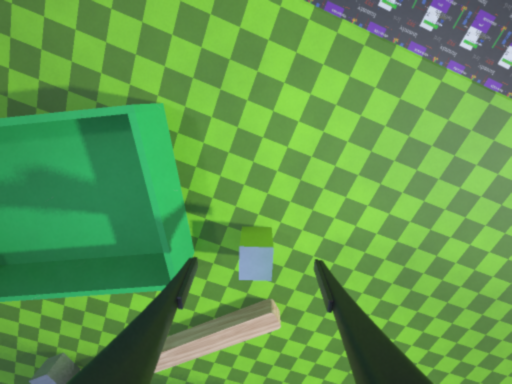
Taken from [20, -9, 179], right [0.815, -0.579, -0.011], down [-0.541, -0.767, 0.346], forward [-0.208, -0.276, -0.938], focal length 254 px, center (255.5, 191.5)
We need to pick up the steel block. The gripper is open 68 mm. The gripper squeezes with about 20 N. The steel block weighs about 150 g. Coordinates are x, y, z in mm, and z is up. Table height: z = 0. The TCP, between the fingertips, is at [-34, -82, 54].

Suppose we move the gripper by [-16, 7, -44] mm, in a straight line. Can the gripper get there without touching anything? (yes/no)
no

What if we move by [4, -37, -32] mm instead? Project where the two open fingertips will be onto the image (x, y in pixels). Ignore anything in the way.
[243, 266] and [335, 268]

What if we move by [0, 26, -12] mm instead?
[175, 220] and [287, 222]

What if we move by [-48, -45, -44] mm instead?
[200, 294] and [281, 296]

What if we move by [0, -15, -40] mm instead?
[222, 243] and [313, 245]

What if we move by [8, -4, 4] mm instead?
[211, 263] and [330, 265]

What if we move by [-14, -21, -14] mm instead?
[206, 280] and [307, 282]
